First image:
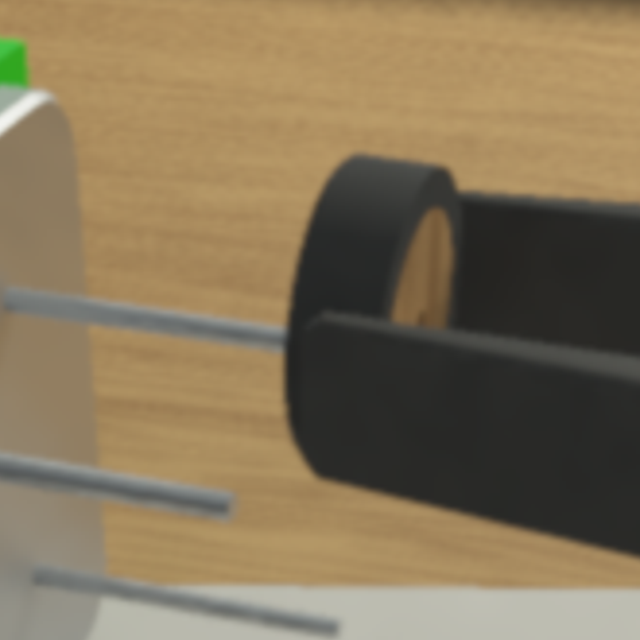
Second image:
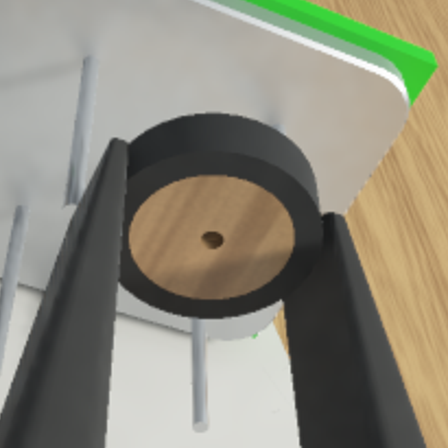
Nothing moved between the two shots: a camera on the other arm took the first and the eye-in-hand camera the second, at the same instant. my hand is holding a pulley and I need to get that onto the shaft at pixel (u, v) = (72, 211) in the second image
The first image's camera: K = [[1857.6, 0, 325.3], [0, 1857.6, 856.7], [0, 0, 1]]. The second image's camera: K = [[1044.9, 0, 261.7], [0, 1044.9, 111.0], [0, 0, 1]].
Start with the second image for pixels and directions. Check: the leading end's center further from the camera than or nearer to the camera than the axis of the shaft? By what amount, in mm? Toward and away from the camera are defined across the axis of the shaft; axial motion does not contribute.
Nearer, 8.3 mm
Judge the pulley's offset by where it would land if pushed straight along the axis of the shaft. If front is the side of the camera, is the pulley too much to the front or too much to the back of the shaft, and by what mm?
Too much to the front, 8.3 mm.
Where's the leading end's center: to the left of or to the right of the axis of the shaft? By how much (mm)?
Right, 21.1 mm
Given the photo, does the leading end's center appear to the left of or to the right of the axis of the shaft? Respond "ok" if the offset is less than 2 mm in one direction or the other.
Right
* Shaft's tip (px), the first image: x=233, y=507
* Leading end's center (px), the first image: x=330, y=311
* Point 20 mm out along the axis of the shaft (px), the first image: x=417, y=539
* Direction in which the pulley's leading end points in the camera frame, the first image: [-0.95, -0.22, 0.23]
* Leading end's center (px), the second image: x=211, y=196
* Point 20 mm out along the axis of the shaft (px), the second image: x=60, y=303
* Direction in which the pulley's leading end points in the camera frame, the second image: [-0.04, -0.57, 0.82]
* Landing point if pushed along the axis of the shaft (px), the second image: x=210, y=175
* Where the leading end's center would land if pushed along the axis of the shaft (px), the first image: x=284, y=305
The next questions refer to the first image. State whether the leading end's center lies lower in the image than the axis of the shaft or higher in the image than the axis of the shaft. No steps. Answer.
Higher
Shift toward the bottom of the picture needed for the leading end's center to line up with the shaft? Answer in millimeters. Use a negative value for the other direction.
21.3
